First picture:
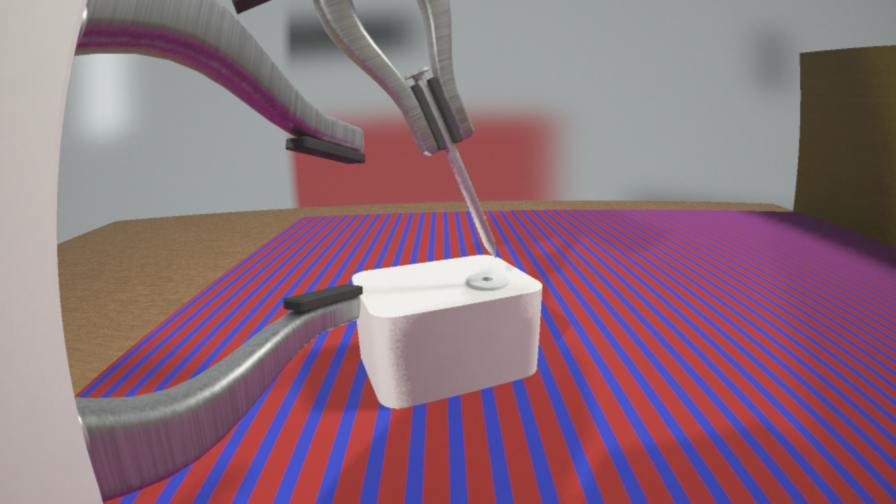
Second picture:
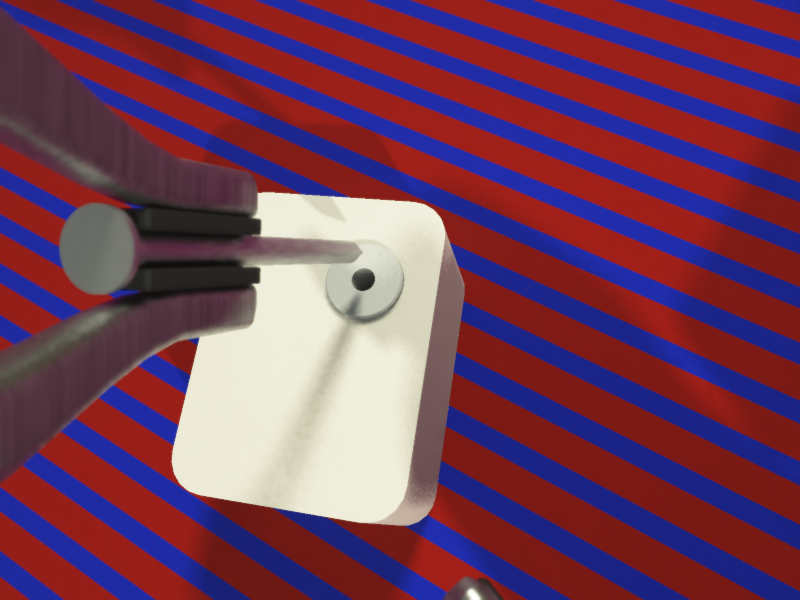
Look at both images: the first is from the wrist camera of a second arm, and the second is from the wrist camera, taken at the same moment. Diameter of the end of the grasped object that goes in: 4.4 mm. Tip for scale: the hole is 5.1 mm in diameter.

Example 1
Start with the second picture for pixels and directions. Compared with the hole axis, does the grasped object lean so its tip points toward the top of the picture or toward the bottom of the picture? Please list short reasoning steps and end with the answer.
Tip at (361, 252)
50 mm back along its center line: (227, 250)
If it were straight, that would be at (274, 122)
The difference has a component of 112.1 px toward the bottom of the picture
At about 6.56 px/mm, that's 112.1 / 6.56 = 17.1 mm
Its top leans asin(17.1 / 50) = 20° that way, so its tip points toward the top of the picture
So: Up
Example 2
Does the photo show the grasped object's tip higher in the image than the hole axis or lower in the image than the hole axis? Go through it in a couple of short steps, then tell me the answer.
Tip at (361, 252), hole at (363, 279)
Gap along the axis ≈ 8.6 mm
Pushed straight in, it lands at (371, 266)
Its miss has a component of 12.5 px toward the top of the picture
Scale that way ≈ 4.44 px/mm
Offset = 12.5 / 4.44 = 2.8 mm
So: Higher
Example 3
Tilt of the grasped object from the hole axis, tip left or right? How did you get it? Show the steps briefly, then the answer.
Tip at (361, 252)
50 mm back along its center line: (227, 250)
If it were straight, that would be at (274, 122)
The difference has a component of 49.1 px left
At about 6.85 px/mm, that's 49.1 / 6.85 = 7.2 mm
Its top leans asin(7.2 / 50) = 8° that way, so its tip points right
So: Right
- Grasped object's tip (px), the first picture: (495, 257)
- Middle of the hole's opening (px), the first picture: (487, 278)
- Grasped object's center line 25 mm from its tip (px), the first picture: (471, 199)
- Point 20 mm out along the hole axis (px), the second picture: (337, 244)
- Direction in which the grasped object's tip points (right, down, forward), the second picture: [0.32, -0.06, 0.95]
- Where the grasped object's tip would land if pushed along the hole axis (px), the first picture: (495, 278)
